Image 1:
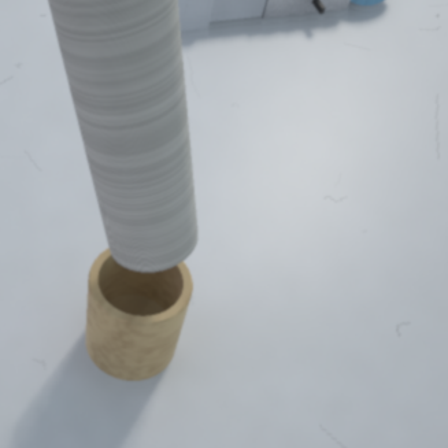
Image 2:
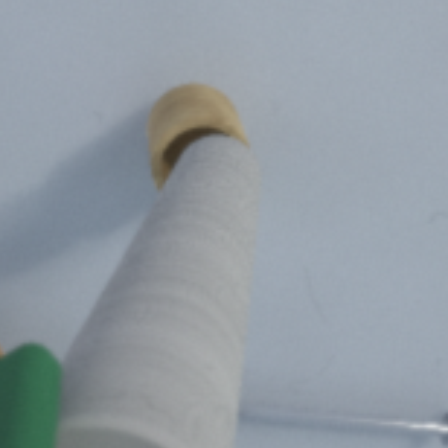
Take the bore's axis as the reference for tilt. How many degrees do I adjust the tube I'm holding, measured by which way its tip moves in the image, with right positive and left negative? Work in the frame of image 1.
-13.9°
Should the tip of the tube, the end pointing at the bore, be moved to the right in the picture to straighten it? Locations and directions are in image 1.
No
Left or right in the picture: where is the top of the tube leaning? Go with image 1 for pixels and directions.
Left
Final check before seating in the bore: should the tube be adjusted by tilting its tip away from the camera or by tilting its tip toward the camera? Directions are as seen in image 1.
It should be adjusted by tilting its tip 3.8° away from the camera.
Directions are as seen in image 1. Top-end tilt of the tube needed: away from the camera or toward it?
The top end needs tilting 3.8° toward the camera.
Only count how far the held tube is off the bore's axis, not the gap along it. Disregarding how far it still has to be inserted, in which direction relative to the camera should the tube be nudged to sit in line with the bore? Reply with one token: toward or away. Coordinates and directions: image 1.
toward
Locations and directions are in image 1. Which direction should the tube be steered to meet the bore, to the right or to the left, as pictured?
It should be steered to the left.
